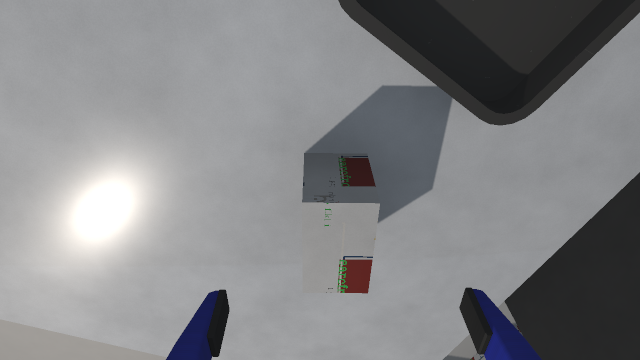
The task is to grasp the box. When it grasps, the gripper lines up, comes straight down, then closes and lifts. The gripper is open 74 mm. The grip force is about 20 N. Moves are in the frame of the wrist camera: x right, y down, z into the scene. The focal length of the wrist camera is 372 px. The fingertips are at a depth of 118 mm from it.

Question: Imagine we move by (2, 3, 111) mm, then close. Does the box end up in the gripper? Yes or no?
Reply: Yes

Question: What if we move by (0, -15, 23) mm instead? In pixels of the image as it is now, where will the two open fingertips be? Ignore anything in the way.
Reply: (243, 240) and (438, 239)
